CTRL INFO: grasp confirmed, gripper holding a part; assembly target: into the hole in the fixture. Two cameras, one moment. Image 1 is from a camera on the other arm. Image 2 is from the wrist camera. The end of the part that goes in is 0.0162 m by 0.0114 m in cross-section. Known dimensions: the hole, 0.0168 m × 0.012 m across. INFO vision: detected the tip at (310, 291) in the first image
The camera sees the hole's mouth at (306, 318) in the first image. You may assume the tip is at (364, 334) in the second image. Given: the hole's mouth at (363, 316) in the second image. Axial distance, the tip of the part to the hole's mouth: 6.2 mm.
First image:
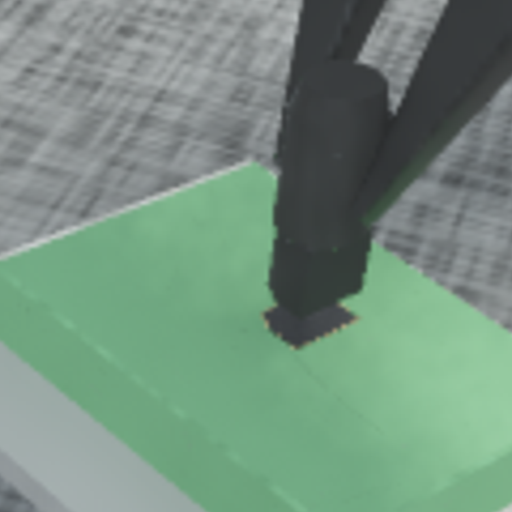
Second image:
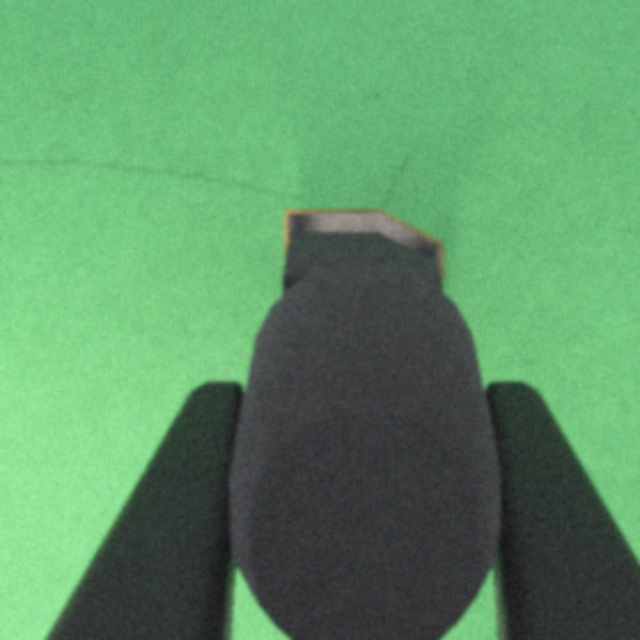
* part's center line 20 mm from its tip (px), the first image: (325, 198)
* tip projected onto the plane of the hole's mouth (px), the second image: (364, 313)
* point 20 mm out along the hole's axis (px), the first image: (321, 227)
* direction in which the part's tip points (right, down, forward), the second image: [0.00, -0.15, 0.99]
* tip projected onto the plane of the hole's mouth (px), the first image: (305, 318)
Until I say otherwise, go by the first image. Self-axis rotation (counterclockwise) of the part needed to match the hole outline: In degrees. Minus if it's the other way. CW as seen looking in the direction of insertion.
0.0
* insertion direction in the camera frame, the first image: [-0.12, 0.74, 0.66]
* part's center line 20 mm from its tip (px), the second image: (364, 413)
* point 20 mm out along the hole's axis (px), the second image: (363, 389)
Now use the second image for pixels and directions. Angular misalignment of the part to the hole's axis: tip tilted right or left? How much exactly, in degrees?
left, 0.1°
